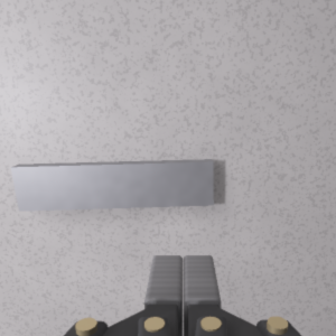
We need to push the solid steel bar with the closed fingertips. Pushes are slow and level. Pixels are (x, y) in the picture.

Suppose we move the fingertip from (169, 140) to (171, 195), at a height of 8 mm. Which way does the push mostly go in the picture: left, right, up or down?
down

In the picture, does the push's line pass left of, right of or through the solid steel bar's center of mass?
Right of it

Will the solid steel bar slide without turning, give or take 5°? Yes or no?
No
